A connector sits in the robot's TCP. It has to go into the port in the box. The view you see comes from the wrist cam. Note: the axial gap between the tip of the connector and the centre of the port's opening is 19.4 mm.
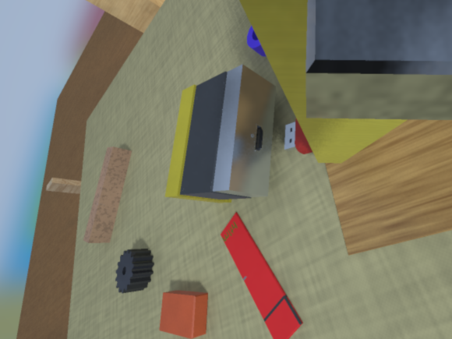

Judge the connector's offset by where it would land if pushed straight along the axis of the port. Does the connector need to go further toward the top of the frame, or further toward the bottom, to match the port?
Further toward the top
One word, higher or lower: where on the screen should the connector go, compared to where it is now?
higher
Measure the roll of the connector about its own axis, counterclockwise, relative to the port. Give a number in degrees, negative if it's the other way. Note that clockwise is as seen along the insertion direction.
-4
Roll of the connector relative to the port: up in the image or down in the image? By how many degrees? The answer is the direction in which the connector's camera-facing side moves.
Up, 4°
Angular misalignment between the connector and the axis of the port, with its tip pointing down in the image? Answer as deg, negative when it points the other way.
4
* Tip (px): (287, 138)
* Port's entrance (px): (259, 138)
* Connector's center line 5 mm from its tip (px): (294, 136)
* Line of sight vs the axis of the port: 46°
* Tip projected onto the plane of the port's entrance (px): (261, 144)
